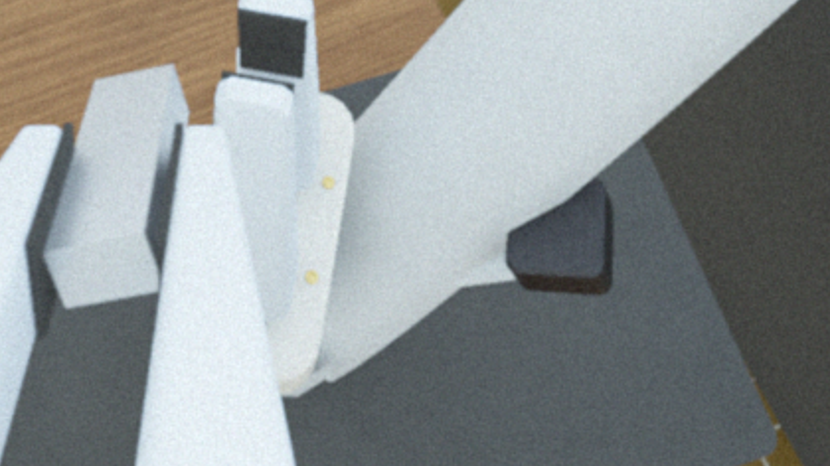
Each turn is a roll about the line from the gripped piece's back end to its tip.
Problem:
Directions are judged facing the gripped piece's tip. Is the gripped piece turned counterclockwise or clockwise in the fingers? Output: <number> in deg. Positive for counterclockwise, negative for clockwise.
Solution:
-13
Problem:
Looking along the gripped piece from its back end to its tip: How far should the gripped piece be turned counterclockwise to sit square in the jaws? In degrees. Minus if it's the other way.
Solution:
-13
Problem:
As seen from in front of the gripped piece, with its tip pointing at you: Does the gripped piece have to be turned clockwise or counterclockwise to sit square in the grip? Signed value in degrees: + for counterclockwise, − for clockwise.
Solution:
13
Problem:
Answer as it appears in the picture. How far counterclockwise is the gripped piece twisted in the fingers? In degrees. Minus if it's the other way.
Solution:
13
